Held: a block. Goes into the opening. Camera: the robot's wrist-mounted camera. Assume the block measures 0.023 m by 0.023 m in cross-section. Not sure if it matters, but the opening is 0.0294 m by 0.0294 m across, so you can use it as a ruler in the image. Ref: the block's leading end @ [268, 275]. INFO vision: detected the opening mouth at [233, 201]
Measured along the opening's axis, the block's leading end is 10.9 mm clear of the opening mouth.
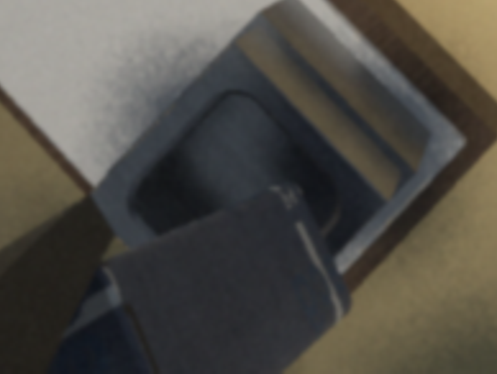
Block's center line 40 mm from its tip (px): [155, 347]
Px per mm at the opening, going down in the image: 5.8
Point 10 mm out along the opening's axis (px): [216, 220]
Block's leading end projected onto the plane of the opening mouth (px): [283, 251]

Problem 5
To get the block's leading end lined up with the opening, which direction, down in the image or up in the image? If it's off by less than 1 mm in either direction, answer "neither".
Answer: Up

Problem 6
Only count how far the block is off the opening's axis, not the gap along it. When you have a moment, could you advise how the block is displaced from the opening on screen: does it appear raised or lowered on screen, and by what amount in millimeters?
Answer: Lowered, 8 mm

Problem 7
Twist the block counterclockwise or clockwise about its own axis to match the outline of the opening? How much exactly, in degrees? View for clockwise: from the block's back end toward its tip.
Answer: Counterclockwise, 14 degrees

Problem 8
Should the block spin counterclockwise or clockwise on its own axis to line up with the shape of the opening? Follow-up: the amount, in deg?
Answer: Counterclockwise, 14 degrees

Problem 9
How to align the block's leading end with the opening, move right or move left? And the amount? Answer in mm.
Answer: Left, 9 mm

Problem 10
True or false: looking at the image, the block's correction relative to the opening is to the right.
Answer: False

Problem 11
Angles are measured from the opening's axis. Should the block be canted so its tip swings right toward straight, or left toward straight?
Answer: Left

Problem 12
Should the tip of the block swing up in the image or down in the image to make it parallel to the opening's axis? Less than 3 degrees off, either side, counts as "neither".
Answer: Up

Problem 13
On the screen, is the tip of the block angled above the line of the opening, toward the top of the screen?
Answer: No
